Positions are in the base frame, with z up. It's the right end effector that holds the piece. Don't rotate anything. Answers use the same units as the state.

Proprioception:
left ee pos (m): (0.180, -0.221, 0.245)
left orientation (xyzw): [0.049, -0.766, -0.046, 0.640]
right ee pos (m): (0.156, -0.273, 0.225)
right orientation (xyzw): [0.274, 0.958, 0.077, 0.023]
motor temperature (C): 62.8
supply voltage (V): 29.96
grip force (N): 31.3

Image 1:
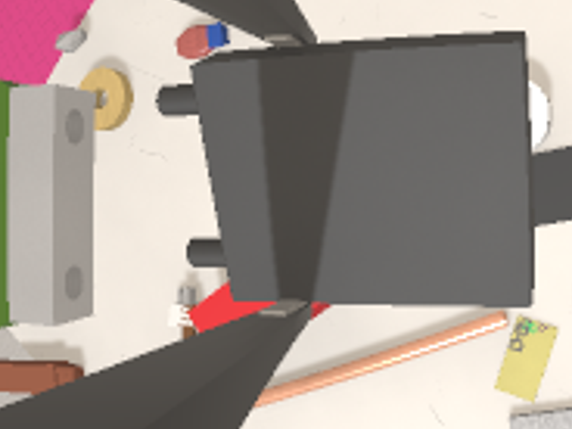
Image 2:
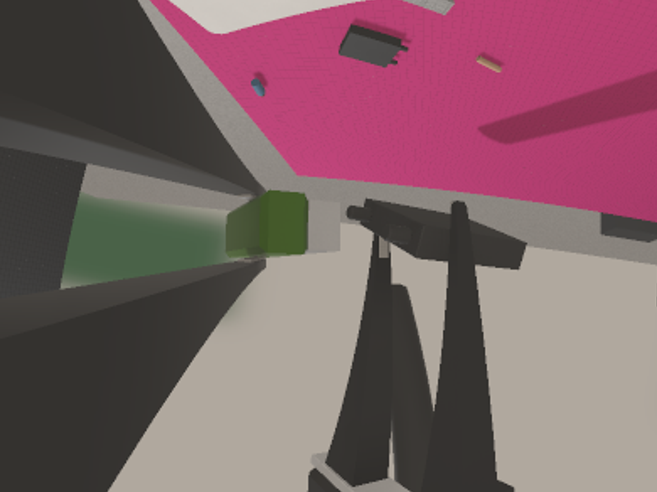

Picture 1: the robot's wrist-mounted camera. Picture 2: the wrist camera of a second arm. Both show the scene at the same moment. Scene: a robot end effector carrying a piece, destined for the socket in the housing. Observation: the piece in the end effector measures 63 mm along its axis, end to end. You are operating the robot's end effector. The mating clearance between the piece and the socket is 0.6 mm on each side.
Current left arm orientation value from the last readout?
[0.049, -0.766, -0.046, 0.640]
